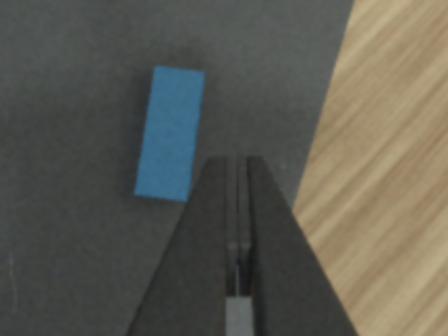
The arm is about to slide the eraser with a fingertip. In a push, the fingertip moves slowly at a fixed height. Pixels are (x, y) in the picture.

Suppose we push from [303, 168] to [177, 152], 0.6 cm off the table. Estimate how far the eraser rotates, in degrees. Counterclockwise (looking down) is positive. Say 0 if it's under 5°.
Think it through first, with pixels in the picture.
In the picture, it goes mostly left.
The center of mass is at [171, 132].
The push's line passes below the center of mass.
Pushing left, below the center of mass, turns it clockwise.
Answer: -22
